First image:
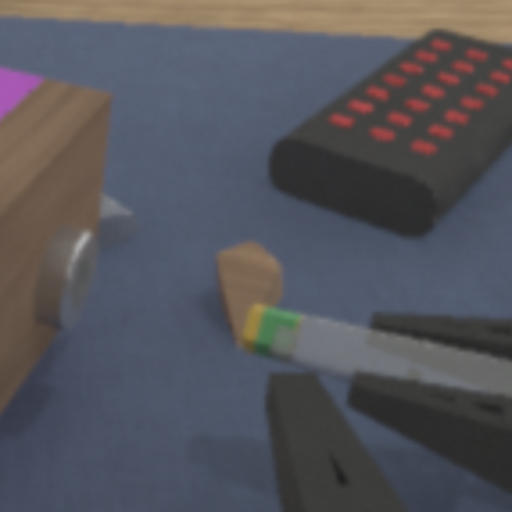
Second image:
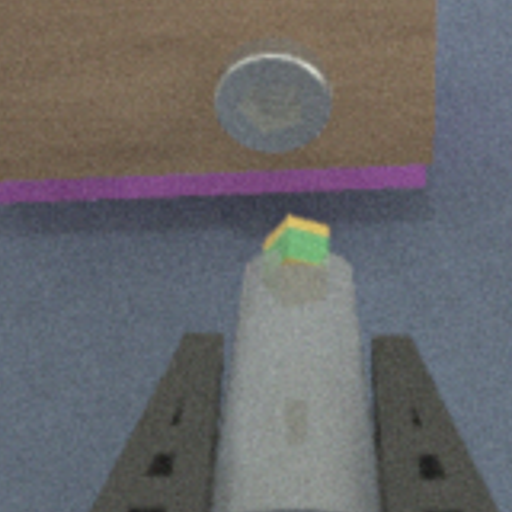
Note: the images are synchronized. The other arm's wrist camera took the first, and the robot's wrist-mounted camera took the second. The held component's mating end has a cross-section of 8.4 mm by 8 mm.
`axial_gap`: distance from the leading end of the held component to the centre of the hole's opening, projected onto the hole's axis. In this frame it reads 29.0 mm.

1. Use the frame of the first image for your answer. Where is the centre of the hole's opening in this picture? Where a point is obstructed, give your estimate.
(81, 281)

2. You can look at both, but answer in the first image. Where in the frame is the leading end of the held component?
(248, 326)

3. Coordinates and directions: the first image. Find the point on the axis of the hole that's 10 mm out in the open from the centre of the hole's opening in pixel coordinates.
(135, 296)

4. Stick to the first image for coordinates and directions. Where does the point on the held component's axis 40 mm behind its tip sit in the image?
(491, 391)

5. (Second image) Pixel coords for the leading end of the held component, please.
(299, 240)

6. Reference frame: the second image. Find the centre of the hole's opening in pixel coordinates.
(272, 106)

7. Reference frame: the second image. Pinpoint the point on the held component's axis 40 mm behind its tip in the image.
(295, 498)

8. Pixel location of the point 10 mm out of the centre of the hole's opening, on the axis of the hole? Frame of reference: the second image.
(270, 143)

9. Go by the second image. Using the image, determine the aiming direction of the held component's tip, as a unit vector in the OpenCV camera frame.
[0.00, -0.57, 0.82]

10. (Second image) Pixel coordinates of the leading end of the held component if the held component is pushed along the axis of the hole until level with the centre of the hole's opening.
(300, 118)

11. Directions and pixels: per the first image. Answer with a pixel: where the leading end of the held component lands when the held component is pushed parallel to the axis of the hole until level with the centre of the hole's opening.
(87, 282)

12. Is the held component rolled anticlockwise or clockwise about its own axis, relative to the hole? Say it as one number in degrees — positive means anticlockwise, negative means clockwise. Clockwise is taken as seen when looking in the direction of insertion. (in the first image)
-4

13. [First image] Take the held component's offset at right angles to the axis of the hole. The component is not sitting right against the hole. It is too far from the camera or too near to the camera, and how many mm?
Too far from the camera, by 4.7 mm.
